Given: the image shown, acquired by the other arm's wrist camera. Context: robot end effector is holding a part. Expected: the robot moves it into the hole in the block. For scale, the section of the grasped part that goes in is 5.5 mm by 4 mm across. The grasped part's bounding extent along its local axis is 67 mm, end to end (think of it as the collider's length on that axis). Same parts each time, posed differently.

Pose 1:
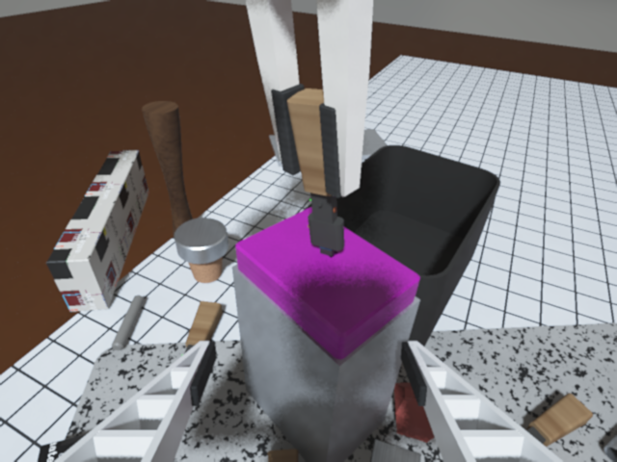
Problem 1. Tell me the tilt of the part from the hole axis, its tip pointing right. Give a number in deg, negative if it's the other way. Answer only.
7
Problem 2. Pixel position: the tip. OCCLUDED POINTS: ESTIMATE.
(328, 252)
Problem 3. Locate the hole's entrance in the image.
(329, 251)
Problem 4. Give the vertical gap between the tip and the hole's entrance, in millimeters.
1 mm

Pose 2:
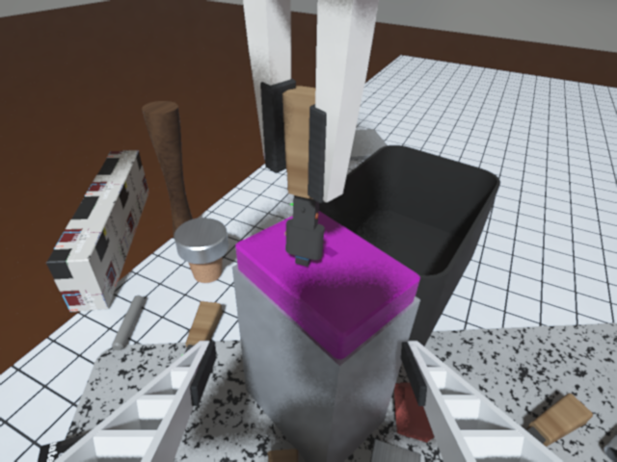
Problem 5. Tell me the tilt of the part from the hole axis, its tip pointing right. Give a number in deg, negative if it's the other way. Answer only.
-1
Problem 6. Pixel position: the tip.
(303, 262)
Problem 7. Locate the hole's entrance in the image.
(329, 251)
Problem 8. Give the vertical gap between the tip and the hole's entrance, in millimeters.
3 mm

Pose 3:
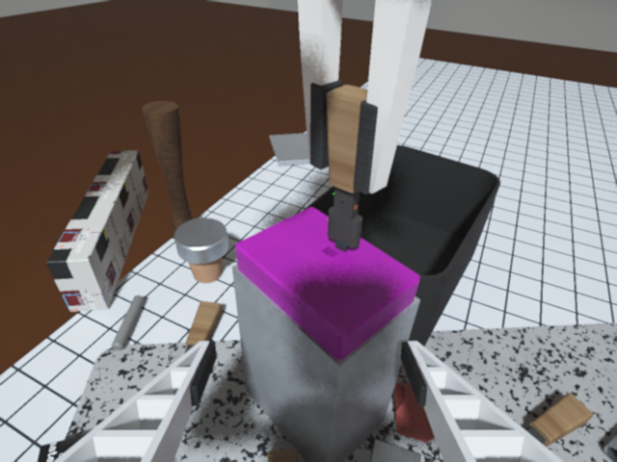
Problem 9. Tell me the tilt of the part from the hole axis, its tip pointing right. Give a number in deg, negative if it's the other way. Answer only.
1
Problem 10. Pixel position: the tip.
(342, 247)
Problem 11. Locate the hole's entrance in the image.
(329, 251)
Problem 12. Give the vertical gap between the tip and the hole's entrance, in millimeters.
0 mm

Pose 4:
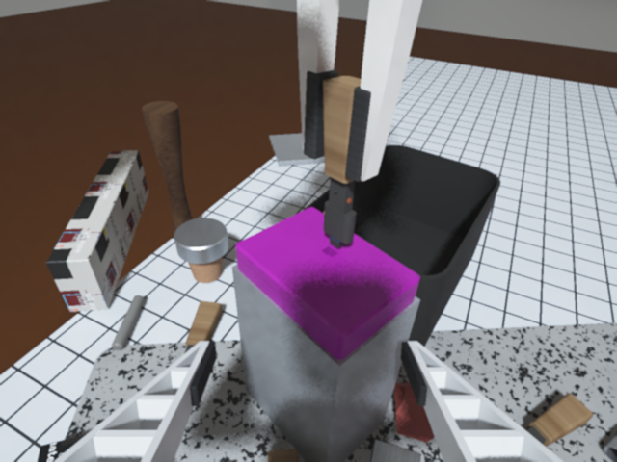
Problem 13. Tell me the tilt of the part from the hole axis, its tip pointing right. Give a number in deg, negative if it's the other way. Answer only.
1
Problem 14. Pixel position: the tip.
(337, 243)
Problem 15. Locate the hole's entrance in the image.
(329, 251)
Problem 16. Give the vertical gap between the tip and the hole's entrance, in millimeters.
3 mm

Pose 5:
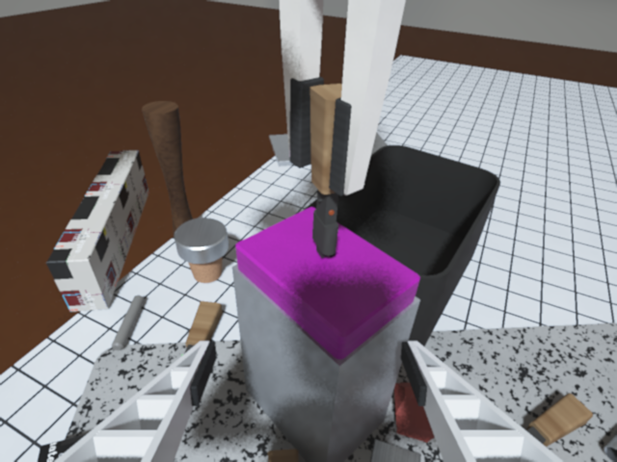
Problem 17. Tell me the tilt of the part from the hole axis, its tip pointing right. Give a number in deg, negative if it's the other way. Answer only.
0
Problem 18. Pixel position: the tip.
(322, 253)
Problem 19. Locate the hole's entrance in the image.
(329, 251)
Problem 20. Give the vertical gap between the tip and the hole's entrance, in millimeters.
2 mm
